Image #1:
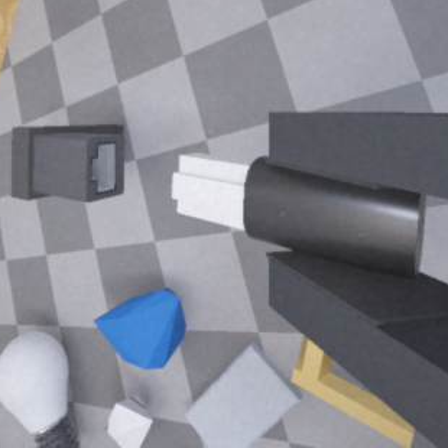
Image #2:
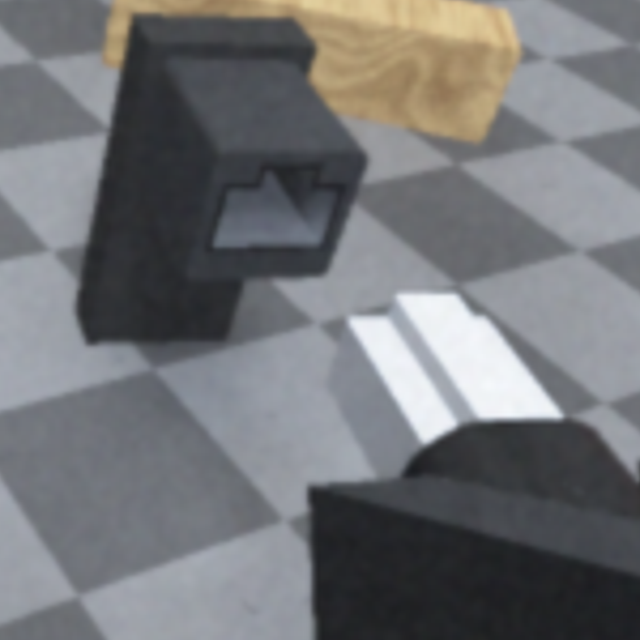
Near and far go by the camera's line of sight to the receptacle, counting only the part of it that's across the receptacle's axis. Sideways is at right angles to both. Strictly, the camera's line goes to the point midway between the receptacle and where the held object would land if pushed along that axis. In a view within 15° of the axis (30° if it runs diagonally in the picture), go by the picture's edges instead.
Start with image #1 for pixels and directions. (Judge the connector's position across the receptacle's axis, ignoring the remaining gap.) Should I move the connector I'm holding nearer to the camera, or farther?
I should move it farther.

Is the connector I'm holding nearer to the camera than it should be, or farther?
It's nearer than it should be.

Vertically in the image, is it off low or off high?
Low

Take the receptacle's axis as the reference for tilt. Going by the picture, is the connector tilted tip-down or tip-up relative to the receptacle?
tip-up

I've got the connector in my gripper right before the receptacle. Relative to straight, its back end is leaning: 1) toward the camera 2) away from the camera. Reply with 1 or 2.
1

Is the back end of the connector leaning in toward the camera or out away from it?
toward

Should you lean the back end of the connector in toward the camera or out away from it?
away
